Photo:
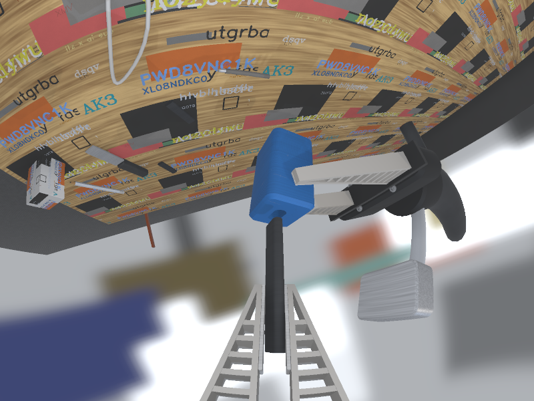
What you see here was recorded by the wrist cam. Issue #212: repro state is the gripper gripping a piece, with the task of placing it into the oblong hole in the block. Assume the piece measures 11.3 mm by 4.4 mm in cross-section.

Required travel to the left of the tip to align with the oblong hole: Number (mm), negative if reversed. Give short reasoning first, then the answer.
Tip at [274, 223], oblong hole at [277, 215]
Gap along the axis ≈ 6.8 mm
Pushed straight in, it lands at [275, 209]
Its miss has a component of 2.3 px to the left
Scale that way ≈ 2.13 px/mm
Offset = 2.3 / 2.13 = 1.1 mm
Final answer: -1.1
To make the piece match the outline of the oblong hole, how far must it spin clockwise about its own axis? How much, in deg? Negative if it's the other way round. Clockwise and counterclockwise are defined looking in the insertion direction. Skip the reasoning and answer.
1
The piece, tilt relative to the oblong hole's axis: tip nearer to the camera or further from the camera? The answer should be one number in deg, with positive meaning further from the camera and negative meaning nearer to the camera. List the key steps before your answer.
If it were straight, the piece would be seen about 68° from end-on
It's seen about 59° from end-on
Its tail end leans 68 - 59 = 9° nearer to the camera, so its tip points further from the camera
Final answer: 9
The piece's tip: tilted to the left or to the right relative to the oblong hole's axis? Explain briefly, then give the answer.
Tip at [274, 223]
50 mm back along its center line: [274, 342]
If it were straight, that would be at [264, 340]
The difference has a component of 10.2 px to the right
At about 2.7 px/mm, that's 10.2 / 2.7 = 3.8 mm
Its tail end leans asin(3.8 / 50) = 4° that way, so its tip points to the left
Final answer: Left
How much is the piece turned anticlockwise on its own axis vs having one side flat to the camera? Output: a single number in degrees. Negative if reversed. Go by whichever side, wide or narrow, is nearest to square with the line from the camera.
-24
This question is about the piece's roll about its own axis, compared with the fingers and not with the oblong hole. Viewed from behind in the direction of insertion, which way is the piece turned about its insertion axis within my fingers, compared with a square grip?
Clockwise
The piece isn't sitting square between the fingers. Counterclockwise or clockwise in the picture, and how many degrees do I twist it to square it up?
Counterclockwise, 24°
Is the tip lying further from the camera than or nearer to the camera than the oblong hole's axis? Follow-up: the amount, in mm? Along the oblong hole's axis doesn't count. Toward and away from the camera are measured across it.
Nearer, 5.9 mm
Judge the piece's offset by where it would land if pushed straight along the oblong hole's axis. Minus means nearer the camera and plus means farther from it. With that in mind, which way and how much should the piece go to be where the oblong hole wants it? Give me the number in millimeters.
+5.9 mm
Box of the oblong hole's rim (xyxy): [268, 209, 286, 220]
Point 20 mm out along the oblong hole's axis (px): [274, 255]
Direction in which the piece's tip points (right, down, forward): [0.01, -0.80, 0.60]
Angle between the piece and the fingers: 24°
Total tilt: 10°
